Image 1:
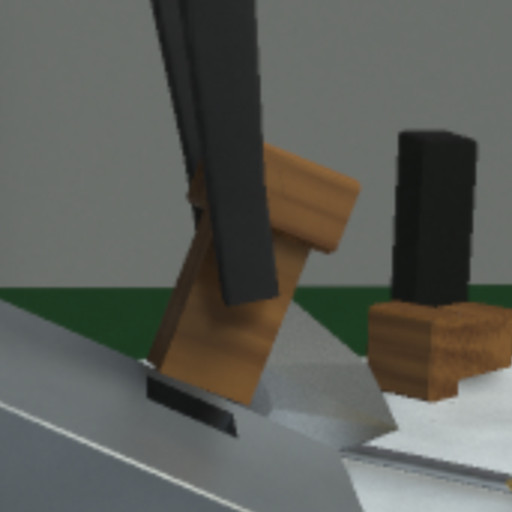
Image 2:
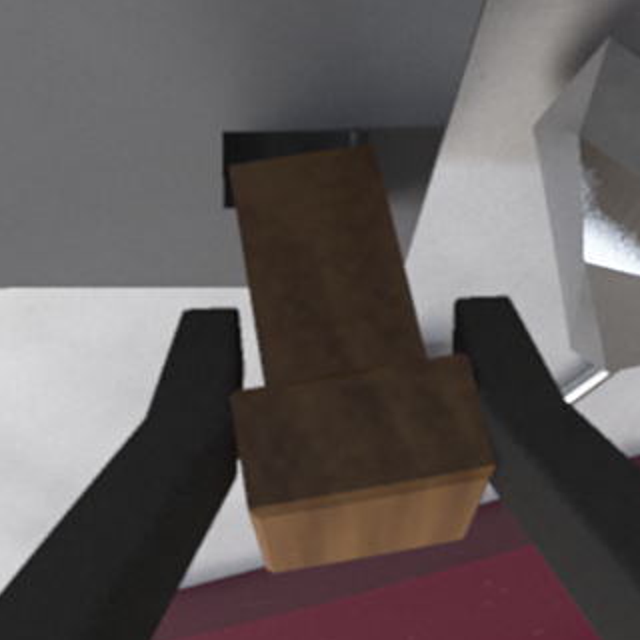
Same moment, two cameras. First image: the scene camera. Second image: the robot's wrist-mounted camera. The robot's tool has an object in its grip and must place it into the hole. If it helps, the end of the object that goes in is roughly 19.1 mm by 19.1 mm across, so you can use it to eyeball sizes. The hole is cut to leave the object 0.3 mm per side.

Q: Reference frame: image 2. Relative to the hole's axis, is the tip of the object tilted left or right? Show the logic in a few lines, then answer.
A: Tip at (304, 196)
30 mm back along its center line: (343, 391)
If it were straight, that would be at (309, 398)
The difference has a component of 33.7 px right
At about 8.02 px/mm, that's 33.7 / 8.02 = 4.2 mm
Its back end leans asin(4.2 / 30) = 8° that way, so its tip points left
Answer: Left
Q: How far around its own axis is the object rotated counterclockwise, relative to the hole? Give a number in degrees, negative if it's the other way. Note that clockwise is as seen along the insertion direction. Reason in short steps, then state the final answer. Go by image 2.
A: Across its tip, its midline runs from (235, 207) to (371, 185)
Matched to the hole, that would run from (235, 203) to (371, 189)
So it's rolled about 5° counterclockwise
Answer: 5
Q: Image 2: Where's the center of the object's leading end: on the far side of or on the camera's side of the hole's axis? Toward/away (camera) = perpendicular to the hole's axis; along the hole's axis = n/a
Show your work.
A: Image 2: tip at (304, 196), hole at (292, 172)
Image 1: tip at (196, 382), hole at (191, 406)
Let g be the gap along the axis, d the offset away from image 2's camera, and s the offset to the right in image 2
s ≈ 1.6 mm
In image 2 it looks 3.3 mm out along the axis: 0.83 g + 0.56 d = 3.3
In image 1 it looks -1.1 mm across the axis (right is positive): 0.98 d - 0.19 s = -1.1
Solving: g = 4.5 mm, d = -0.8 mm
Answer: Camera's side
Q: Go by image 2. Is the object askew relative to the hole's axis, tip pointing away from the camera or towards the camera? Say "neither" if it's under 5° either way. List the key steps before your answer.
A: If it were straight, the object would be seen about 57° from end-on
It's seen about 55° from end-on
Its back end leans 57 - 55 = 2° towards the camera, so its tip points away from the camera
Answer: neither
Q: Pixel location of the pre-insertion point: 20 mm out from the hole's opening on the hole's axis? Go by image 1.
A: (233, 317)
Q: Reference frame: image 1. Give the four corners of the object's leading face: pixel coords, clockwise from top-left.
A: (146, 360), (230, 392), (249, 406), (159, 372)
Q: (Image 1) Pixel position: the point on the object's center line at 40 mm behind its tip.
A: (269, 195)
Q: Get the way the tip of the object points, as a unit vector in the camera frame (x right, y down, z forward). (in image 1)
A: [-0.36, 0.93, 0.12]
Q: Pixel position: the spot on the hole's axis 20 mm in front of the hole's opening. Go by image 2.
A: (295, 298)
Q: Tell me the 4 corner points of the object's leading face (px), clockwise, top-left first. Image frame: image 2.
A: (228, 165), (373, 143), (370, 223), (242, 244)
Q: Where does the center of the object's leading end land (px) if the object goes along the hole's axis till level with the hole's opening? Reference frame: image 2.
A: (303, 169)
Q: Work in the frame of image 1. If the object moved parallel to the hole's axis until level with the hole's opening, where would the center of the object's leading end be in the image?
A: (186, 402)
